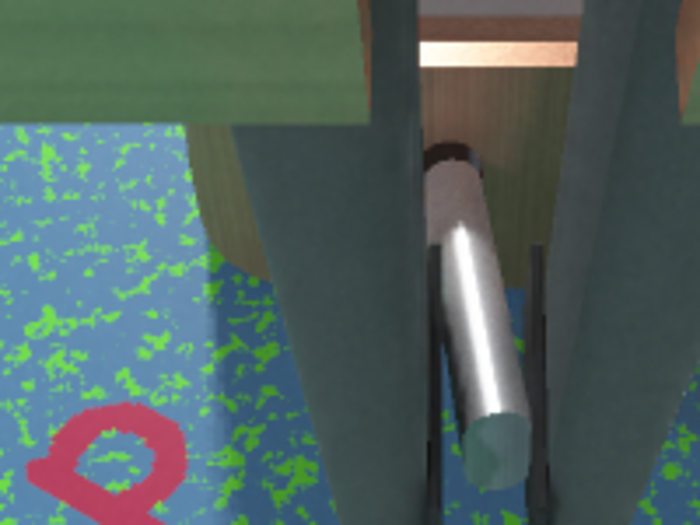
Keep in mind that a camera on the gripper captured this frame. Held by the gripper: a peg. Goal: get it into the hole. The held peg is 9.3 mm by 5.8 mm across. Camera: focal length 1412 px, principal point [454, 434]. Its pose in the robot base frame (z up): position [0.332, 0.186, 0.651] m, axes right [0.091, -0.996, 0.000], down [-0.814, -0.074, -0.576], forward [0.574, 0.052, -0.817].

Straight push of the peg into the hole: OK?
Not yet. Tilt the peg's back end 6 degrees left and 9 degrees away from the camera, pivoting on its tip. Then push it straight in.
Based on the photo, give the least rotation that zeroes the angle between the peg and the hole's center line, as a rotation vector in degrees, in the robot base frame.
[1, -9, -6]
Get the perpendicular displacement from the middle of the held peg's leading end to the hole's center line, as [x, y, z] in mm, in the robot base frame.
[0.0, 0.2, -0.1]
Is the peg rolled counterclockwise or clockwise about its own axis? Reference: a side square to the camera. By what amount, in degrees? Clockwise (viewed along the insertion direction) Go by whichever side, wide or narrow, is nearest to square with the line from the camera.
Clockwise, 8 degrees
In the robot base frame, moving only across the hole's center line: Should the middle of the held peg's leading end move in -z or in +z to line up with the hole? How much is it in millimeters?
0 mm
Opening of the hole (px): [450, 179]
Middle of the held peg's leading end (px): [451, 198]
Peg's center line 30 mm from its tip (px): [490, 407]
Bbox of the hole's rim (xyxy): [418, 143, 481, 212]
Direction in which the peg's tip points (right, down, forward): [-0.11, -0.71, 0.70]
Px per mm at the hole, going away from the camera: 7.2
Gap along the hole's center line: 3 mm
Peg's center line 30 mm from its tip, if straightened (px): [451, 445]
